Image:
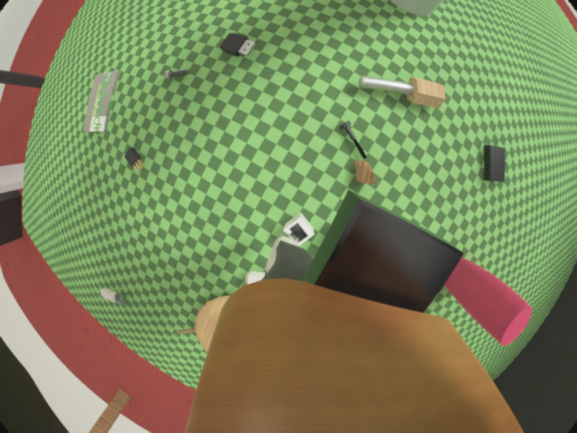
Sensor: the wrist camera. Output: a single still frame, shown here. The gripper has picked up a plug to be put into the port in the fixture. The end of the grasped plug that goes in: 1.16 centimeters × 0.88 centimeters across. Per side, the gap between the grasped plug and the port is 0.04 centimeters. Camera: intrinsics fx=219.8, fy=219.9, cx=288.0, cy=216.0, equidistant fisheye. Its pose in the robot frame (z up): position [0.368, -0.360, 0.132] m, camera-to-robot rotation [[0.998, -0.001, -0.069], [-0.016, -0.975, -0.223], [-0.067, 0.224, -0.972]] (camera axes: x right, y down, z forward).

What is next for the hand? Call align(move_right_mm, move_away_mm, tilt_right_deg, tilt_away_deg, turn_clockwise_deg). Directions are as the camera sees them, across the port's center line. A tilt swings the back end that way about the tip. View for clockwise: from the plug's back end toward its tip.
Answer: align(6.4, 2.9, 0, 0, 28)
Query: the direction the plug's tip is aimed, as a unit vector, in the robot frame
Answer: [0.00, 0.00, -1.00]
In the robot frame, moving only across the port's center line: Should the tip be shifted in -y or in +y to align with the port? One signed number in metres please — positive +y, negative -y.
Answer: -0.0037
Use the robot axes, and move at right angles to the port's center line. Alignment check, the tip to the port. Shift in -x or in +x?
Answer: +x
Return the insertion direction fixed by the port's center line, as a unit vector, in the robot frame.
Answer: [0.00, 0.00, -1.00]
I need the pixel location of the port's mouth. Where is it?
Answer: (298, 232)
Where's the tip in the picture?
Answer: (288, 238)
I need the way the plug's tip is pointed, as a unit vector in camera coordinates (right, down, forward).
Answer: [0.07, -0.22, 0.97]
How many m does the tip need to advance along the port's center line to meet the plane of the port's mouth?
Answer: Can't tell exactly from this far: probably 0.0200 to 0.0370 m. A closer look would help.
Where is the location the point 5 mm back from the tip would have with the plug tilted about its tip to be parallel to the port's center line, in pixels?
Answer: (287, 241)
